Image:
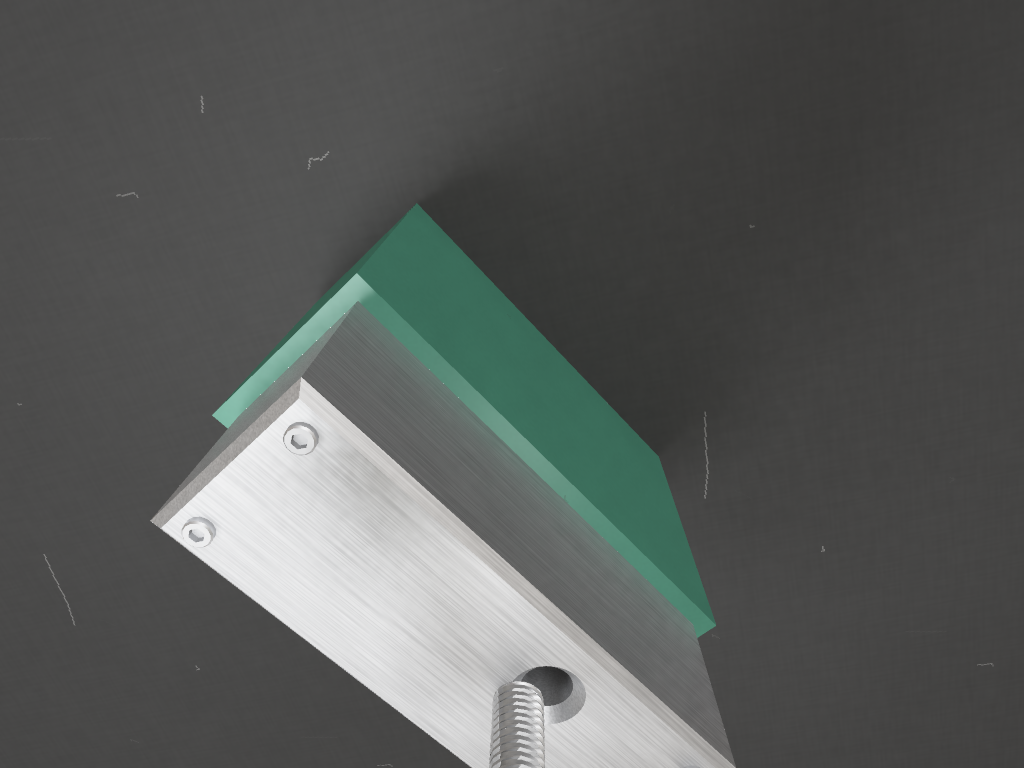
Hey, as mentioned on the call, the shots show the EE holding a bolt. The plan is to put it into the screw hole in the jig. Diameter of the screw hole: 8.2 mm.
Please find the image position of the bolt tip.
[518, 699]
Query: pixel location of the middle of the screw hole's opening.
[546, 695]
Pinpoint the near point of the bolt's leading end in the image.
[518, 679]
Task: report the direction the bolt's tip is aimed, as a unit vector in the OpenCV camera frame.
[0.02, -0.38, 0.93]
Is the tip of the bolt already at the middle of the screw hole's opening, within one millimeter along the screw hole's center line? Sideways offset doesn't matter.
yes
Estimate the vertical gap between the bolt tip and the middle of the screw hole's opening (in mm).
0.2 mm
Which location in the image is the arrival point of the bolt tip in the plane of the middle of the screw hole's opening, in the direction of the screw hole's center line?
[518, 697]
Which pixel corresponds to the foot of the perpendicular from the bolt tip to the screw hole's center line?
[547, 696]
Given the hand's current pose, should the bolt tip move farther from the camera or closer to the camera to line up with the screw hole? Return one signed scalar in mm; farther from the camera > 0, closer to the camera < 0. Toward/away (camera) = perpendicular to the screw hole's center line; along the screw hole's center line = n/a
-0.5
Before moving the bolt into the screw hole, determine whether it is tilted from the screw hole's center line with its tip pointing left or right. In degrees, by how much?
0°
